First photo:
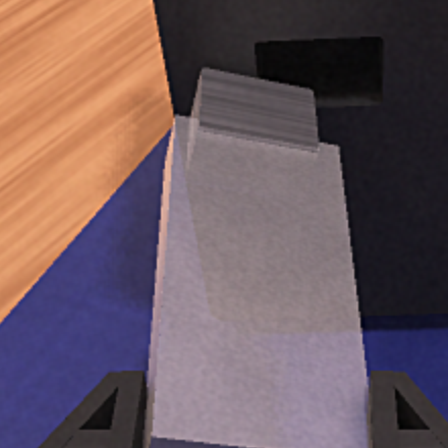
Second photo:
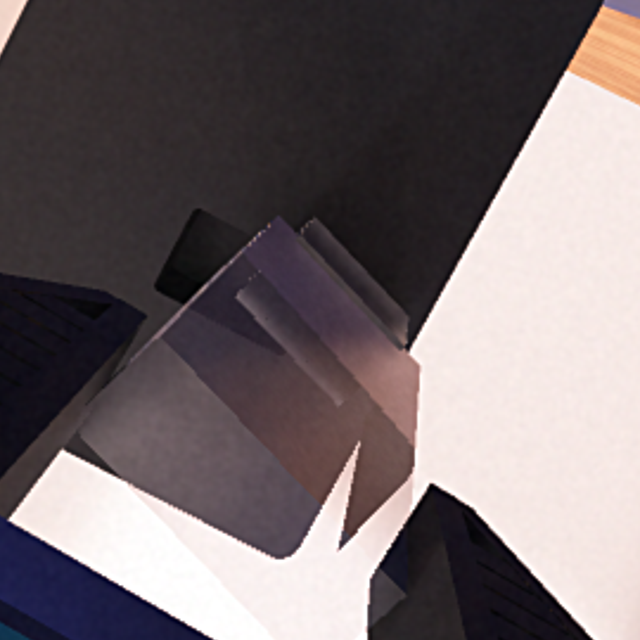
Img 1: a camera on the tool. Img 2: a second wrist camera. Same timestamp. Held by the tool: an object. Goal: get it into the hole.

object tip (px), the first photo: (250, 105)
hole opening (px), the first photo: (320, 74)
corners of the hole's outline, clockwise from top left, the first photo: (253, 41), (383, 36), (383, 104), (260, 109)
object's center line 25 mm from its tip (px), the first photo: (252, 200)
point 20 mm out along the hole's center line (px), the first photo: (321, 148)
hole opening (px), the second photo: (239, 282)
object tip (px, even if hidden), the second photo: (332, 292)
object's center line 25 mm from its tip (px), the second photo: (312, 338)
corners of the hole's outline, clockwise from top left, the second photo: (195, 205), (328, 276), (283, 358), (151, 288)
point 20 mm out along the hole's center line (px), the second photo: (218, 320)
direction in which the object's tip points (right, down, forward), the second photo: [0.05, -0.08, 1.00]
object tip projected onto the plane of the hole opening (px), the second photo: (332, 291)
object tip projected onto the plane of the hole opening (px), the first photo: (250, 102)

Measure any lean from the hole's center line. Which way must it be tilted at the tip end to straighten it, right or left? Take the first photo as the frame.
right

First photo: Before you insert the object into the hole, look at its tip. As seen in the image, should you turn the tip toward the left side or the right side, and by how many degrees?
The right side, 3 degrees

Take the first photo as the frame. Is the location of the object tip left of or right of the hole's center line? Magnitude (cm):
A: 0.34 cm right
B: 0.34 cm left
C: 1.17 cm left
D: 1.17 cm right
C

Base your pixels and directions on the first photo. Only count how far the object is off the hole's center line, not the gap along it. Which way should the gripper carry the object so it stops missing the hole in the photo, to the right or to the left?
It should carry it to the right.

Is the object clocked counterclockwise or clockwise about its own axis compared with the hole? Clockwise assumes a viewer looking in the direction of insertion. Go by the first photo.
clockwise

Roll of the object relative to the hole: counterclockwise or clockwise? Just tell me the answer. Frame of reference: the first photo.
clockwise

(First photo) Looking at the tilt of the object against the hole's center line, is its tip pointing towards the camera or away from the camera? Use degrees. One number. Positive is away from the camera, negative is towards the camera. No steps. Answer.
0

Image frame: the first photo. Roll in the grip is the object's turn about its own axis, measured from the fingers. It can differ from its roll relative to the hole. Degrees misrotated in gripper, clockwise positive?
+15°

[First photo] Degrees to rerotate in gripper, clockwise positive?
-15°

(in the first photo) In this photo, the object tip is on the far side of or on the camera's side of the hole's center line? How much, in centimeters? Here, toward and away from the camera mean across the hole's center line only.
0.62 cm to the far side

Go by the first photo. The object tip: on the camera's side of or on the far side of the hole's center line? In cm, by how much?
0.62 cm to the far side

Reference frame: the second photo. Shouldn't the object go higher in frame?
Yes

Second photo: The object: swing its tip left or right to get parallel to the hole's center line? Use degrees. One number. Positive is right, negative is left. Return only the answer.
-3

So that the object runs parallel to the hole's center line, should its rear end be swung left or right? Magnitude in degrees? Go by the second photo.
3 deg right

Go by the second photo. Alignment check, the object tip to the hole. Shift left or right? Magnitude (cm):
1.31 cm left

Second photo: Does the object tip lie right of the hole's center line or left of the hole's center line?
right
